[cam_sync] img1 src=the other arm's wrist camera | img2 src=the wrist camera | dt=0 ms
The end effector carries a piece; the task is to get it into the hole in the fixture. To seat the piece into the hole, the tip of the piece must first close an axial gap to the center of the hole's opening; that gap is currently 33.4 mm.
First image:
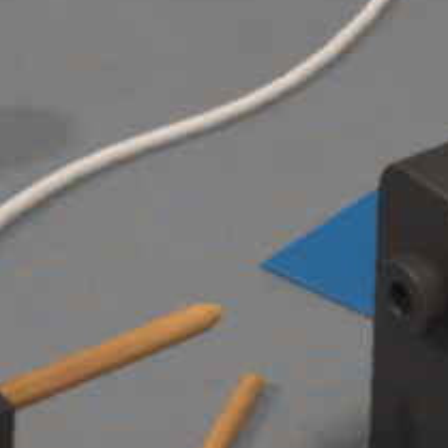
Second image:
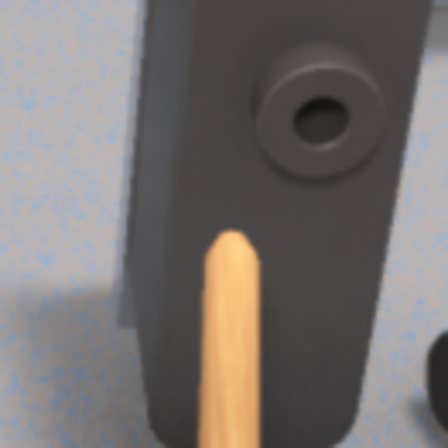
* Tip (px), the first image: (218, 311)
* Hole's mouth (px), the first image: (400, 299)
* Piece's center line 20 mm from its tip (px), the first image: (123, 350)
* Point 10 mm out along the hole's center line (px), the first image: (361, 316)
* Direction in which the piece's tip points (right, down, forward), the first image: [0.82, -0.30, 0.49]
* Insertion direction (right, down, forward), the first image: [0.74, -0.24, 0.63]
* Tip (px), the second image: (231, 243)
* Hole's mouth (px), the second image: (321, 123)
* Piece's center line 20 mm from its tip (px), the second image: (229, 360)
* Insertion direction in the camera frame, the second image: [-0.02, -0.51, 0.86]
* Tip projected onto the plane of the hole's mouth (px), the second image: (199, 107)
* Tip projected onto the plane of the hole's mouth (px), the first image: (352, 256)

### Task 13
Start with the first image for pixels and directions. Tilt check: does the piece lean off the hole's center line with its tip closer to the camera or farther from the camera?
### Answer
Closer

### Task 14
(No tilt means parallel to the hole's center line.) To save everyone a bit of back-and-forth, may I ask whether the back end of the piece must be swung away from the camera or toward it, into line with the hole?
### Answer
Toward

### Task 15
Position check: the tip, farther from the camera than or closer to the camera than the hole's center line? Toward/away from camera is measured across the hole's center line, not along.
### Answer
Farther
